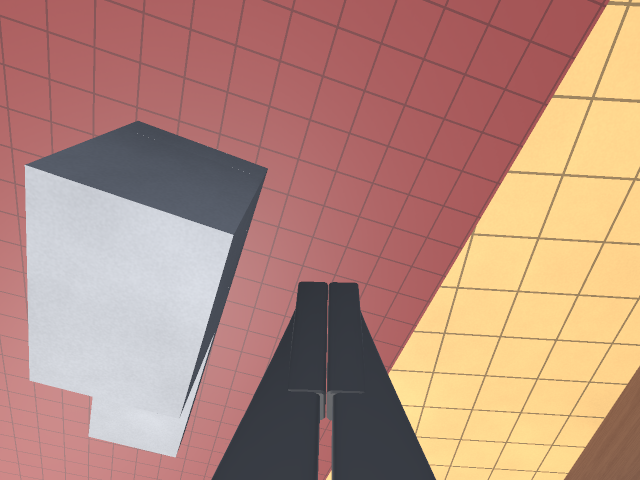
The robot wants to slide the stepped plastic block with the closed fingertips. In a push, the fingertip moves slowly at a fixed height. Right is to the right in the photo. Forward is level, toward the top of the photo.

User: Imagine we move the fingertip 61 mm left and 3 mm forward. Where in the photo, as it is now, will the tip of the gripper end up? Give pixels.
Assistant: [141, 283]

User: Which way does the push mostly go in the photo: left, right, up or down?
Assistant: left

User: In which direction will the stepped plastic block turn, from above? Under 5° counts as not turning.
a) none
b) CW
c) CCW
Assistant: c

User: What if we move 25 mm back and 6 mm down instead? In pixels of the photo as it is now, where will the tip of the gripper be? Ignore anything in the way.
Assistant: [327, 339]

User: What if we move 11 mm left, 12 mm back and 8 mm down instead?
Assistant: [298, 309]
